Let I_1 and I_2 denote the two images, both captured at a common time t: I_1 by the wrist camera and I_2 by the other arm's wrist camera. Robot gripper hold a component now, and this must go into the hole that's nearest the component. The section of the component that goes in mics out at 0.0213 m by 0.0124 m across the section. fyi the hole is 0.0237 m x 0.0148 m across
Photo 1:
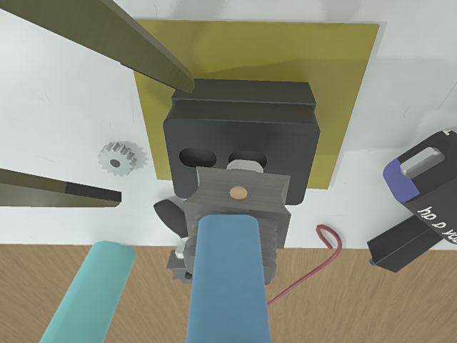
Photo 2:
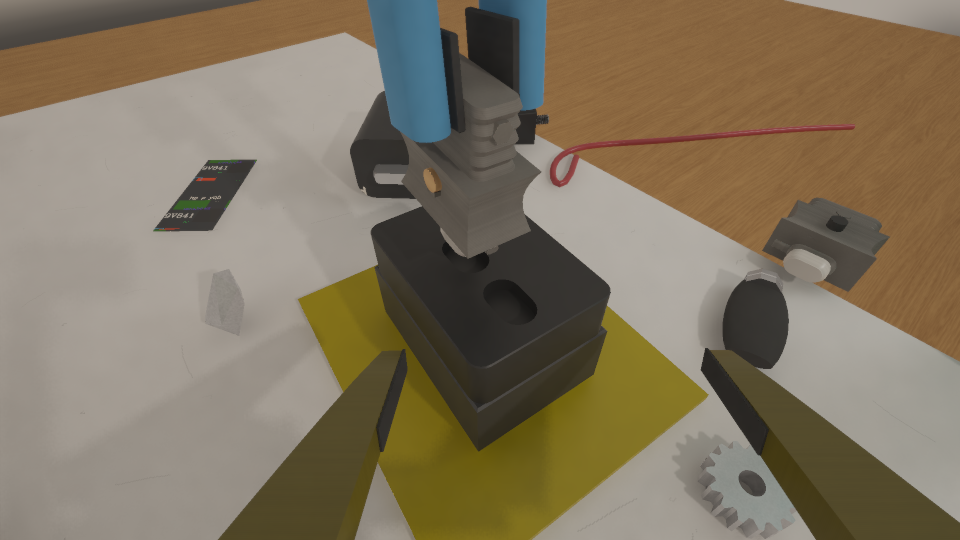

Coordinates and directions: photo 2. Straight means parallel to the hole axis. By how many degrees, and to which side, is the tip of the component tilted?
3° to the left

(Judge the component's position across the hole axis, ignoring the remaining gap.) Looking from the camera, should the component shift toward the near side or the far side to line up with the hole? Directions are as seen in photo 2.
Far side

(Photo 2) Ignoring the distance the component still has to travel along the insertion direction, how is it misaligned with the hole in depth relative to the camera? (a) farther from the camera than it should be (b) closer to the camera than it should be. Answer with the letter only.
b

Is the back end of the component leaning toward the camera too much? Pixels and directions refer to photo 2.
Yes

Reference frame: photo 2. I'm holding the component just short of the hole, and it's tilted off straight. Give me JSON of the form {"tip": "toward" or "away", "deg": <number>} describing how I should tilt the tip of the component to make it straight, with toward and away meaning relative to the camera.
{"tip": "toward", "deg": 3}
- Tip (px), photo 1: (245, 167)
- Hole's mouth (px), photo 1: (247, 160)
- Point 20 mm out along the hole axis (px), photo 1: (246, 182)
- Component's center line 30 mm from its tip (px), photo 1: (238, 205)
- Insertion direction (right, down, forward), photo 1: [0.09, -0.63, 0.77]
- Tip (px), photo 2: (461, 241)
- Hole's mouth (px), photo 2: (465, 253)
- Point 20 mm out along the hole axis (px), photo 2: (463, 215)
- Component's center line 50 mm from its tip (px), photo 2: (465, 126)
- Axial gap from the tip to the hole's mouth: 9 mm
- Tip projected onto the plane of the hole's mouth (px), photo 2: (462, 257)
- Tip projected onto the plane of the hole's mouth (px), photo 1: (246, 158)

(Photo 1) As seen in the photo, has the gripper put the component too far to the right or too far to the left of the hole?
It has put it too far to the left.

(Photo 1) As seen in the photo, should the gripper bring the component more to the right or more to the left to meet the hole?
It should bring it more to the right.
